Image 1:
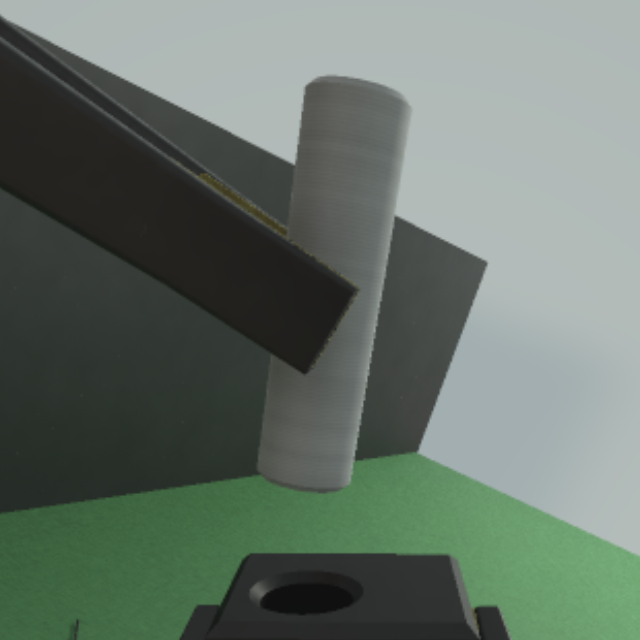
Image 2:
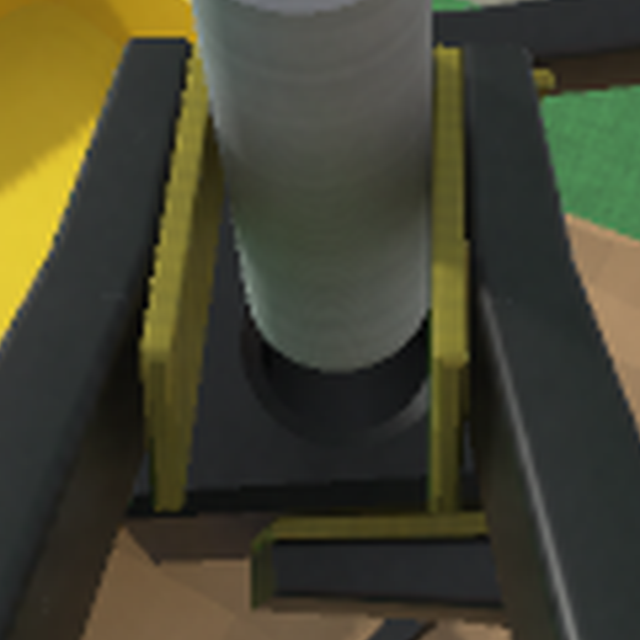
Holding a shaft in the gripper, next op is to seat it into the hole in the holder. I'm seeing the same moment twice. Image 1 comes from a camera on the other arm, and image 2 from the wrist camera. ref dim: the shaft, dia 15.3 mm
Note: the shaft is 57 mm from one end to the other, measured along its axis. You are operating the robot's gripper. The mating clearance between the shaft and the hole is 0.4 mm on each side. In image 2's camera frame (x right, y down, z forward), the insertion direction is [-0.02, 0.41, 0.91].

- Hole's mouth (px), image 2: (346, 339)
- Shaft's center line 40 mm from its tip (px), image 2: (316, 39)

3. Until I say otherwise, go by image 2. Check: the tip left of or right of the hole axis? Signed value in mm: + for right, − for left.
0
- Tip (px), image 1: (302, 480)
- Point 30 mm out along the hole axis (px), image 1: (301, 416)
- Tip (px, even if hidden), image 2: (340, 288)

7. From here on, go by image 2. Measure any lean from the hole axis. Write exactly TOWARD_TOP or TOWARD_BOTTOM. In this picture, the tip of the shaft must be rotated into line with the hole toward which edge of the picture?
TOWARD_TOP

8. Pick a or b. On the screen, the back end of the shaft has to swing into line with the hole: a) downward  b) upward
a
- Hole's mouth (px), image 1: (306, 591)
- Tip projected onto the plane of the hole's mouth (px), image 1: (306, 590)
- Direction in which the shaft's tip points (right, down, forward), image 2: [0.00, 0.56, 0.83]
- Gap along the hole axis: 19 mm
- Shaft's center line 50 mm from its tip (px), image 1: (352, 143)
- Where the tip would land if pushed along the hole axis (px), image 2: (344, 341)
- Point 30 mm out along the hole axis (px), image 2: (340, 252)
